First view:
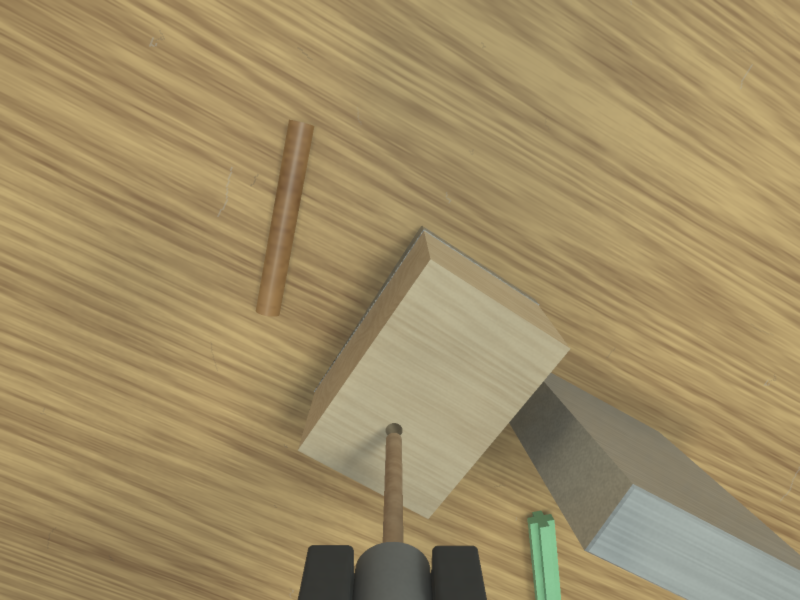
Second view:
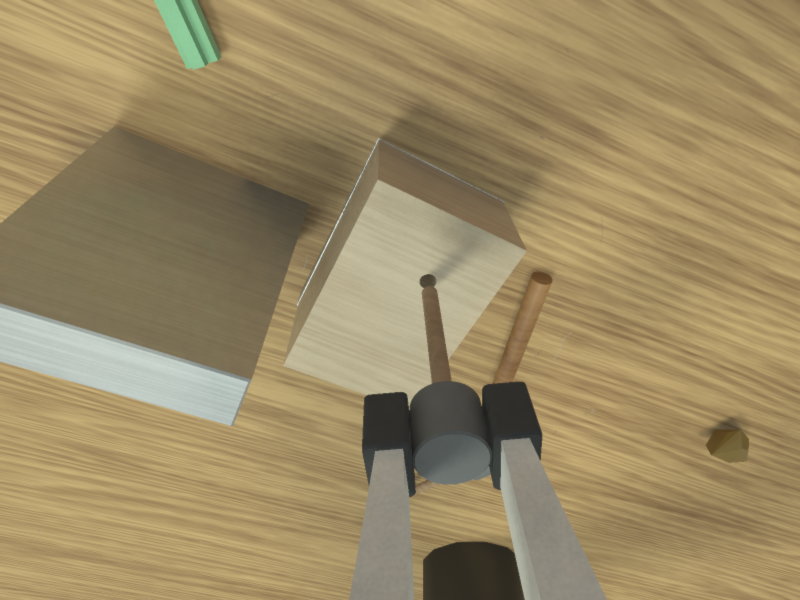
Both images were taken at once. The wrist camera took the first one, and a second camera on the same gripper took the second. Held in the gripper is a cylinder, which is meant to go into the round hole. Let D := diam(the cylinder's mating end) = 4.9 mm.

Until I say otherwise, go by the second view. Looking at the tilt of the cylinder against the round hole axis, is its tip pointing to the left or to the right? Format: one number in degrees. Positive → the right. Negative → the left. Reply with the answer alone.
0
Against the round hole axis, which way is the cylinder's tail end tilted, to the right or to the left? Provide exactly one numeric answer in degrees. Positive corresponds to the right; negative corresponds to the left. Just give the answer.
0
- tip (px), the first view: x=393, y=439
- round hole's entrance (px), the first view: x=394, y=430
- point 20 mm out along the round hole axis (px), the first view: x=393, y=470
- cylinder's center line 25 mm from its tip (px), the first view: x=393, y=495
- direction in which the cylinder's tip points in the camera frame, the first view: [-0.01, -0.34, 0.94]
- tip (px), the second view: x=429, y=292
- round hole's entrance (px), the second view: x=428, y=281
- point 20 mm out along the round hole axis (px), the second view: x=432, y=317
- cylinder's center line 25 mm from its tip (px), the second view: x=436, y=342
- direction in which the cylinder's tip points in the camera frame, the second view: [-0.03, -0.55, 0.83]
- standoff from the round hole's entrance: 5.8 mm
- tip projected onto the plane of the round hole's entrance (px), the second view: x=428, y=283
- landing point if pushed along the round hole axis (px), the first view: x=393, y=428
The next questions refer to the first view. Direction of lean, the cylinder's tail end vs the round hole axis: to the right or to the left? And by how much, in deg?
0°
